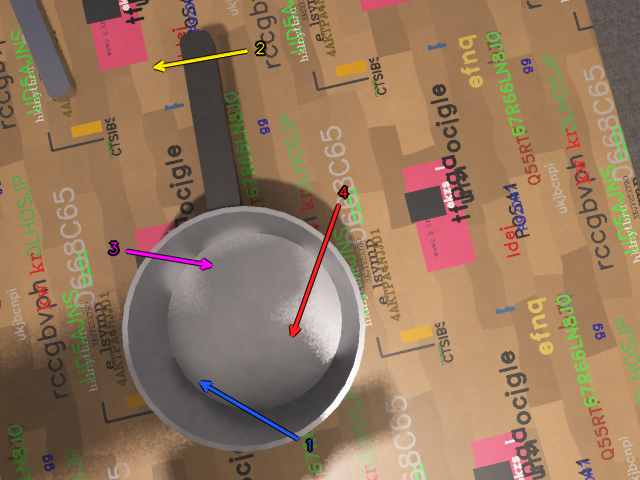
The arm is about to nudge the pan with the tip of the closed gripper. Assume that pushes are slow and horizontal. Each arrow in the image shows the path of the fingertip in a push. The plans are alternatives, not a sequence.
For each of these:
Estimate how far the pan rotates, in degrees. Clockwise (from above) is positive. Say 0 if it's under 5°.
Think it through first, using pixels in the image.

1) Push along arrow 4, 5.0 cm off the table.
Center of mass: (249, 312)
Path: (338, 205) to (292, 335)
Looking along the push, its line passes 3.5 cm left of the center of mass.
Pushing on the left turns it clockwise.
Answer: 31

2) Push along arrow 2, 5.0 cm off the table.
Center of mass: (249, 312)
Path: (246, 51) to (155, 67)
Looking along the push, its line passes 17.8 cm right of the center of mass.
Pushing on the right turns it counterclockwise.
Answer: -17
